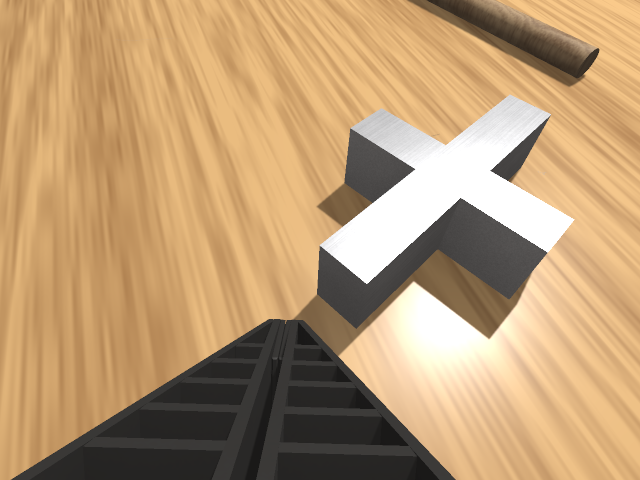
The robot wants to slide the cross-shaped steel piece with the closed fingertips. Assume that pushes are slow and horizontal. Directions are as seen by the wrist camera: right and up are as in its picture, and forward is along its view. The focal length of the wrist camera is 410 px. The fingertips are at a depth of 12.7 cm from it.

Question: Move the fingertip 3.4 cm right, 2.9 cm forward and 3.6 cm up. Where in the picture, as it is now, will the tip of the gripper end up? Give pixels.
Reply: [382, 227]

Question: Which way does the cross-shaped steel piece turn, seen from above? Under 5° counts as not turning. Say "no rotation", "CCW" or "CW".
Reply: CW

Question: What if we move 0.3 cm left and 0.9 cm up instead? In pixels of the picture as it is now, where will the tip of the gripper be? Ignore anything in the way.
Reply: [277, 312]

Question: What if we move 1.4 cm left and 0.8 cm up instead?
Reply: [239, 317]

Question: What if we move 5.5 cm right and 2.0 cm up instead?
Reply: [463, 275]
